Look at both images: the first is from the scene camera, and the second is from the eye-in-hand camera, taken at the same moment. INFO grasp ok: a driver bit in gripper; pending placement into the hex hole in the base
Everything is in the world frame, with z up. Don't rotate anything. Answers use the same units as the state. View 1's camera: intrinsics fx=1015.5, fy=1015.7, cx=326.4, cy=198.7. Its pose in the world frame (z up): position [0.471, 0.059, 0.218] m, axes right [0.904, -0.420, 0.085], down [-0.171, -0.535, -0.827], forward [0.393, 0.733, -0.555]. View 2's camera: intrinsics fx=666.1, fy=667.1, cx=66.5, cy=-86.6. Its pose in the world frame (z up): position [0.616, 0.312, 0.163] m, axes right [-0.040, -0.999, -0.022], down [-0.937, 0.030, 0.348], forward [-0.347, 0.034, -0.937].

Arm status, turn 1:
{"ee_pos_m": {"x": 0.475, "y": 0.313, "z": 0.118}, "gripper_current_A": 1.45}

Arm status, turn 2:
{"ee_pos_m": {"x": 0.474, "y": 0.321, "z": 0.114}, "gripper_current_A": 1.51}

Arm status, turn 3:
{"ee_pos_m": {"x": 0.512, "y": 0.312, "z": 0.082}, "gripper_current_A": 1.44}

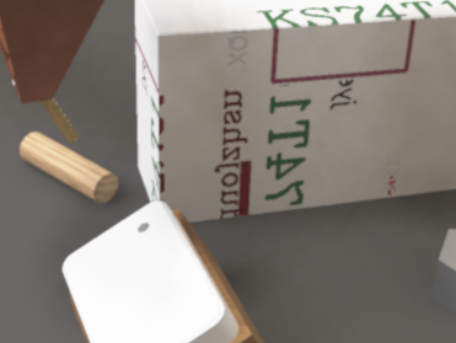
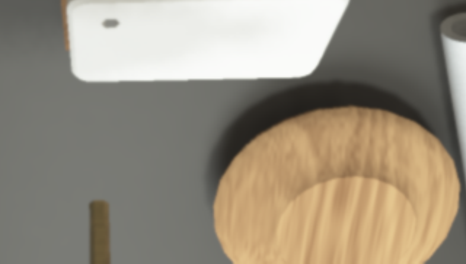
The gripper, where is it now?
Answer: {"x": 0.512, "y": 0.312, "z": 0.082}
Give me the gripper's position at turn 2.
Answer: {"x": 0.474, "y": 0.321, "z": 0.114}
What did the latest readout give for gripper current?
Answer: 1.44 A
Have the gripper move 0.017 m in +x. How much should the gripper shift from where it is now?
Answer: {"x": 0.017, "y": 0.000, "z": 0.000}
